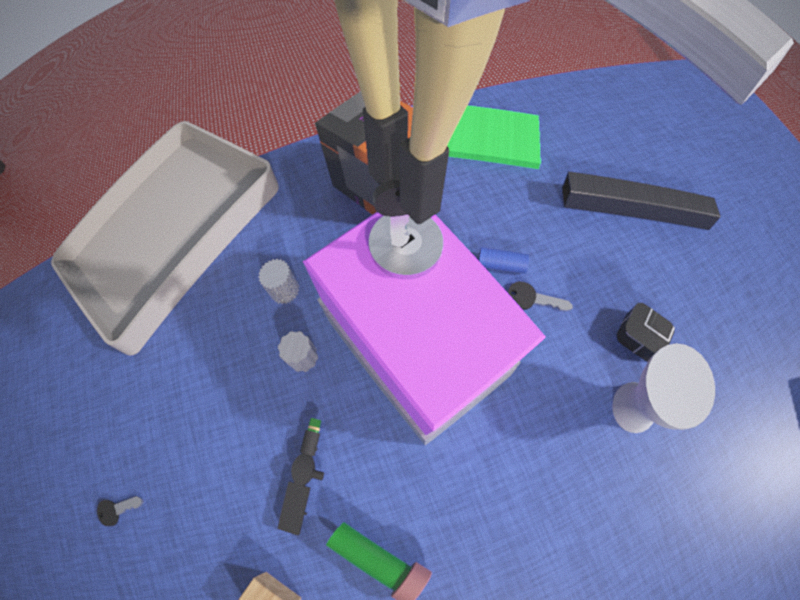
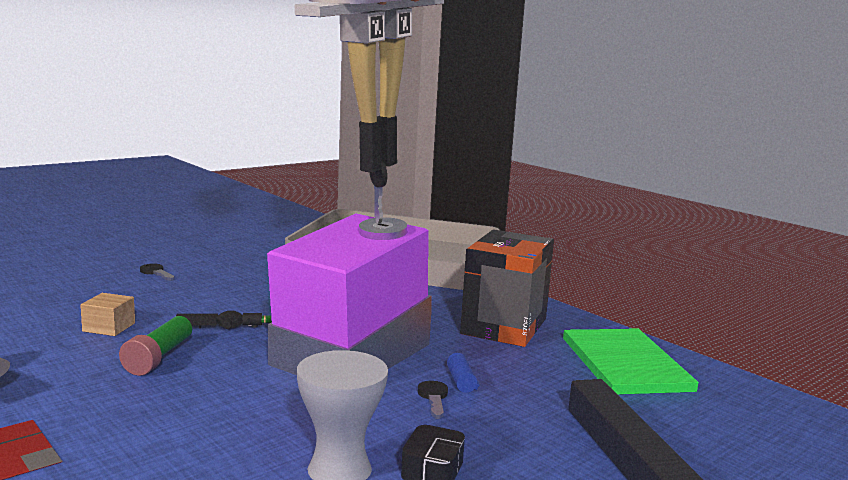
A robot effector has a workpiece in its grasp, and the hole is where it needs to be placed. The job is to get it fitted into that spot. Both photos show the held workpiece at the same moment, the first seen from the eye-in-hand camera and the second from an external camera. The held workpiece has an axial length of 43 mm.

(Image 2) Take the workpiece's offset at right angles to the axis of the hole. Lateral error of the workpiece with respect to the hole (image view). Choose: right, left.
Left
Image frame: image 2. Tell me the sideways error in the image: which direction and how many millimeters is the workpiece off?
Left, 3 mm
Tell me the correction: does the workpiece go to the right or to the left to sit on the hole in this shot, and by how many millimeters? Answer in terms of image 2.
To the right, 3 millimeters
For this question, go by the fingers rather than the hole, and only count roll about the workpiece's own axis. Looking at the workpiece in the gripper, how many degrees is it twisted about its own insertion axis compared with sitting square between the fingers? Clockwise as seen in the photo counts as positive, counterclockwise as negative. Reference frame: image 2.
27.4°
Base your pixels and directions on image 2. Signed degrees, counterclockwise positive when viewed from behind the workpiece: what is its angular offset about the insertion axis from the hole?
-27.4
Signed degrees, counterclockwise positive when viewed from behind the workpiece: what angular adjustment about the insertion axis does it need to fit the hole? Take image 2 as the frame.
+27.4
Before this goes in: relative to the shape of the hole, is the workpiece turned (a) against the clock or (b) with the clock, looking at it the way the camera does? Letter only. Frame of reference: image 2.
b
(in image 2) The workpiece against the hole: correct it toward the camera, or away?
toward the camera
